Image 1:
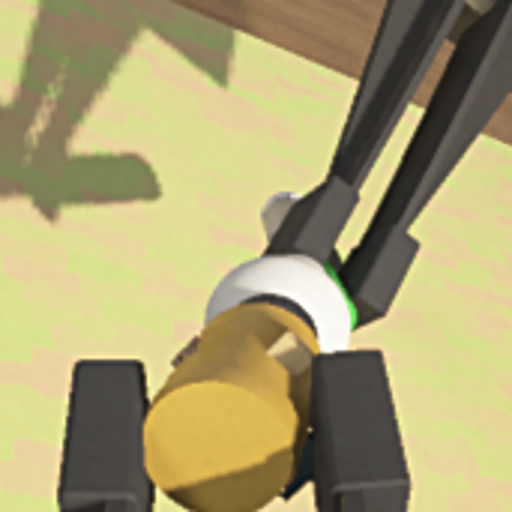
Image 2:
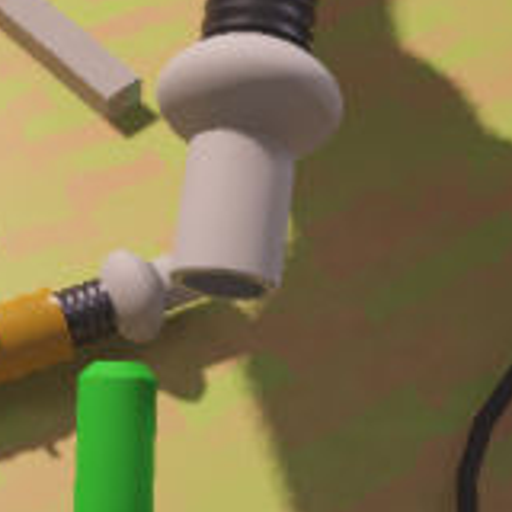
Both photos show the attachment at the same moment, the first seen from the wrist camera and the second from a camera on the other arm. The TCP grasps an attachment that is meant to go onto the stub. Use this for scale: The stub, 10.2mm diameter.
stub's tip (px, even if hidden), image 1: (333, 320)
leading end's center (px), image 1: (294, 288)
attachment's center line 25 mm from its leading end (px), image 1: (277, 324)
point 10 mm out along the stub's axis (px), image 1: (338, 332)
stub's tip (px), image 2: (118, 362)
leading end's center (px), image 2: (223, 286)
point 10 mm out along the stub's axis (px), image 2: (121, 285)
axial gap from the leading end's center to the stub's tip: 10.2 mm
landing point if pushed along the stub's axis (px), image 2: (221, 365)
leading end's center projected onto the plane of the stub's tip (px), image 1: (290, 277)
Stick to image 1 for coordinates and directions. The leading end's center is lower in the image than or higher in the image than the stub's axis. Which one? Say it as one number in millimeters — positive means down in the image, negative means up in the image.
-9.6
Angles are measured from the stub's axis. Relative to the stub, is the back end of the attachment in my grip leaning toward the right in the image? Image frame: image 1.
No
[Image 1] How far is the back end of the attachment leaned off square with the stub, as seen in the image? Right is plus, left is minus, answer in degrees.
-11°
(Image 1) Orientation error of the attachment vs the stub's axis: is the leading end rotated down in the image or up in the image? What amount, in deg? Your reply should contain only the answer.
2° up
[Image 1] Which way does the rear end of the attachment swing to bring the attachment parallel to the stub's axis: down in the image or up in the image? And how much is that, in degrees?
2° up
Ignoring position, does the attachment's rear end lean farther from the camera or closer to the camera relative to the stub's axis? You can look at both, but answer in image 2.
farther
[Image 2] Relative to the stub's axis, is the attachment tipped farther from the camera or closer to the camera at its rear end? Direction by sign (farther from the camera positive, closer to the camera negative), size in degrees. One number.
9
